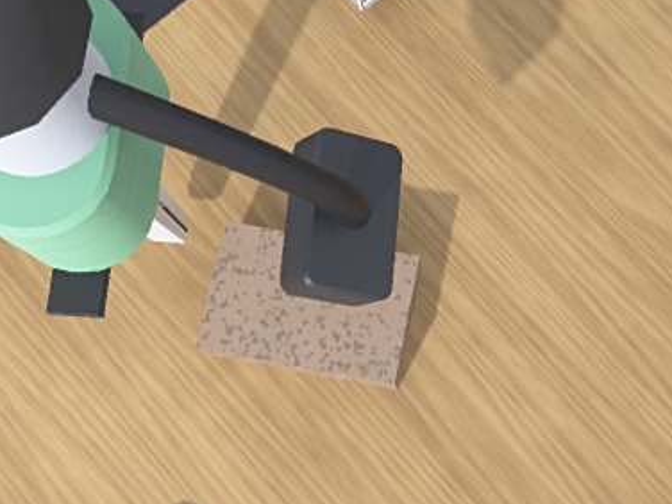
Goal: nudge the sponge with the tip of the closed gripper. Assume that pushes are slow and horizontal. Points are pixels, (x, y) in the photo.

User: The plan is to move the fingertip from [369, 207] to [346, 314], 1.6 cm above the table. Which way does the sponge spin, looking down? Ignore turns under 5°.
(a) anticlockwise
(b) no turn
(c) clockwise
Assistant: c
